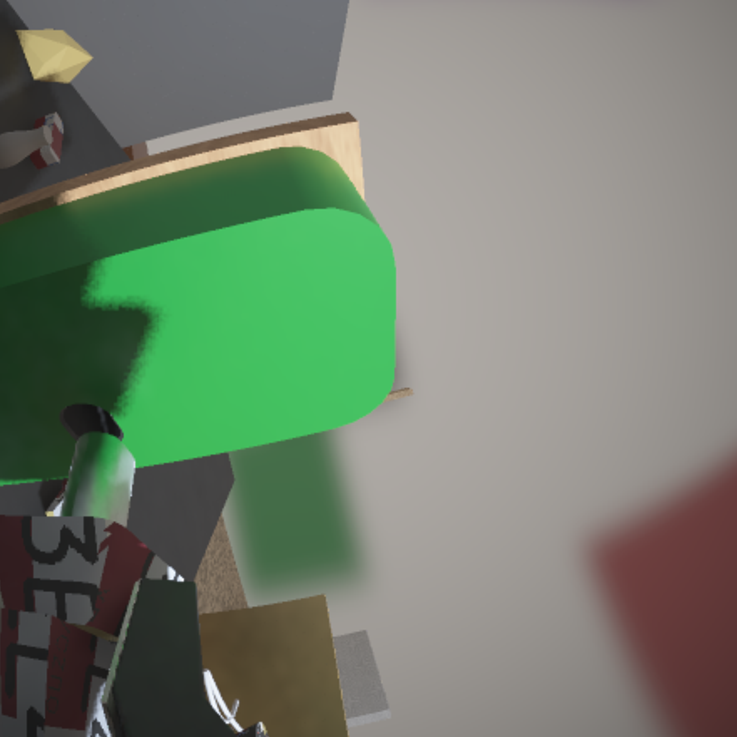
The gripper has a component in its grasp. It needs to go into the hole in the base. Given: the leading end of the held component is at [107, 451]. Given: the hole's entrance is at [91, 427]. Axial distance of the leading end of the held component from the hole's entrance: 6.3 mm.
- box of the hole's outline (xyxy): [62, 405, 120, 446]
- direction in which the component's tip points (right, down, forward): [-0.05, -0.64, 0.77]
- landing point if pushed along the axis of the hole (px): [109, 422]

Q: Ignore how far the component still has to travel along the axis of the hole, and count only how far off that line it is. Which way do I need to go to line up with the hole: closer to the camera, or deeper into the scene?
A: Deeper into the scene.

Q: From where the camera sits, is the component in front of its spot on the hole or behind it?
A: in front

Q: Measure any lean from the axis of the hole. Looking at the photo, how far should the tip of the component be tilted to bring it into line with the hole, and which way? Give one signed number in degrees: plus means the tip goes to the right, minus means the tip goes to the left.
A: -6°

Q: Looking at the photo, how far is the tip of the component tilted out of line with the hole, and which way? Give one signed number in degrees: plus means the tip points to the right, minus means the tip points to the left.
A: 6°

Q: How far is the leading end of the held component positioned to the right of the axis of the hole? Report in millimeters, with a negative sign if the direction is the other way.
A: 3

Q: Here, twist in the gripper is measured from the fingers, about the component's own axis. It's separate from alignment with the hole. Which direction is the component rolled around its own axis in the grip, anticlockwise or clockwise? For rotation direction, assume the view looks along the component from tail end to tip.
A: anticlockwise
